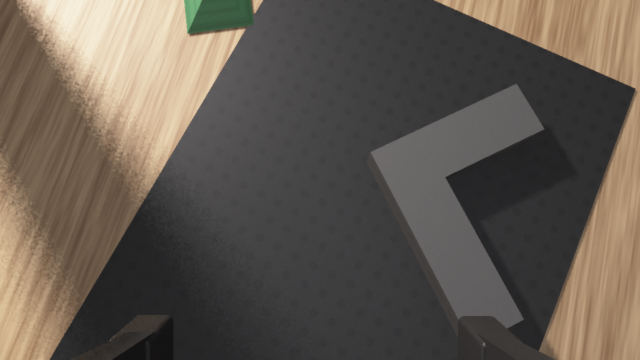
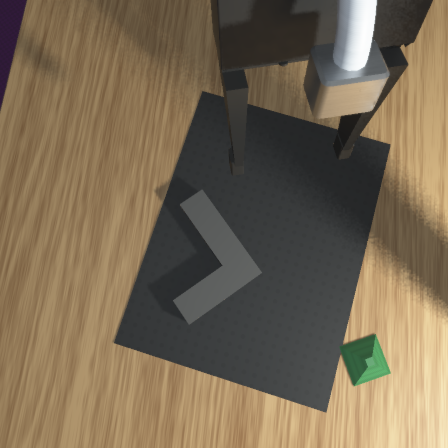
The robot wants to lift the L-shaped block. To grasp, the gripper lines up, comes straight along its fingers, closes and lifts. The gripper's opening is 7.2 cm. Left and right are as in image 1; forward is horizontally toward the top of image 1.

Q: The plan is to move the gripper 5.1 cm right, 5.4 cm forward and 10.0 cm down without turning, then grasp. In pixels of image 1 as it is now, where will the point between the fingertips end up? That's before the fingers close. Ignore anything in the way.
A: (416, 198)

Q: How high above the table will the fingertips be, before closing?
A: 0.8 cm

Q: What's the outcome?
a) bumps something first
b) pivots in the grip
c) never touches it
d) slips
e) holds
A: e

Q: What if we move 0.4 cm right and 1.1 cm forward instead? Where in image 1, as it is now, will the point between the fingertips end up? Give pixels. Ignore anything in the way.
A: (332, 296)
